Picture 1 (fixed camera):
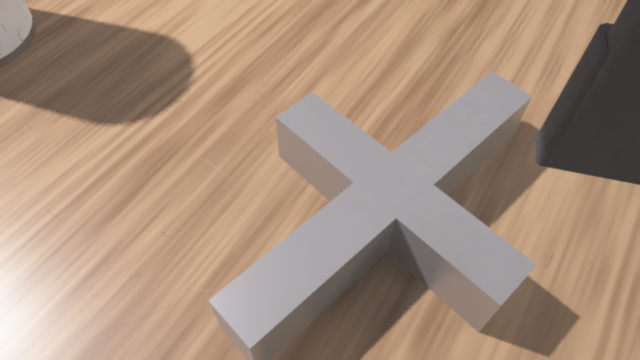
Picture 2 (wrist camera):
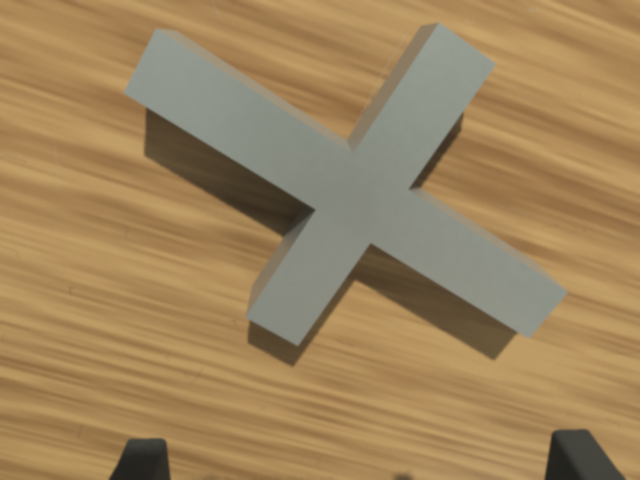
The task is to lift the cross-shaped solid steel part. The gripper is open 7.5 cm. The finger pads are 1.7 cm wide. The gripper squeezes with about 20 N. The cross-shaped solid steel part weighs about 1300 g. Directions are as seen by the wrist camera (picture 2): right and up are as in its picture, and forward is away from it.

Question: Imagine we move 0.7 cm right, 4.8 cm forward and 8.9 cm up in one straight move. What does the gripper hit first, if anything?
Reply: Nothing

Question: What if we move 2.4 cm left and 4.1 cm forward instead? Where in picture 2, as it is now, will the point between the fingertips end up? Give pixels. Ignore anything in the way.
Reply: (261, 409)

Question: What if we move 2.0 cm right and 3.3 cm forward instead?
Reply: (425, 419)

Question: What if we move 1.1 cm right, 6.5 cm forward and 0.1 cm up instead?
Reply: (378, 383)

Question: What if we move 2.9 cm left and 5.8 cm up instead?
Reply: (215, 183)

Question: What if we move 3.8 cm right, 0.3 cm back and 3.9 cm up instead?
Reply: (554, 281)
